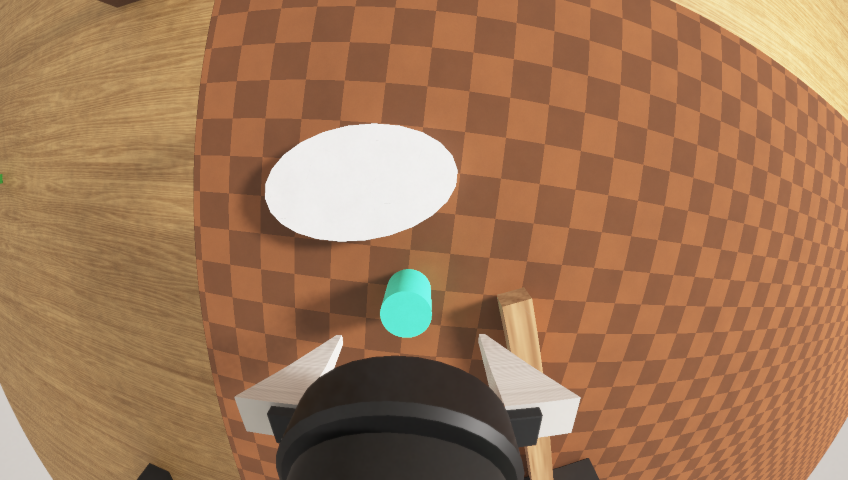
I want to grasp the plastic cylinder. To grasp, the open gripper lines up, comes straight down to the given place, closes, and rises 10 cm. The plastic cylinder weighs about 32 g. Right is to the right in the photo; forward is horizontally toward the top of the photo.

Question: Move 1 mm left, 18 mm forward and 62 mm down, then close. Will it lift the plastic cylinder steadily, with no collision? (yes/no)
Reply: no

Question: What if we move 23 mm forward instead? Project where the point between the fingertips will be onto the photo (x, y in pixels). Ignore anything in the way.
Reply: [409, 300]

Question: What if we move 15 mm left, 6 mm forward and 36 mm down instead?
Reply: [387, 302]

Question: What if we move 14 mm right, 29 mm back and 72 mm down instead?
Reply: [432, 325]

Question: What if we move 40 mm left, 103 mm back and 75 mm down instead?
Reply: [368, 397]
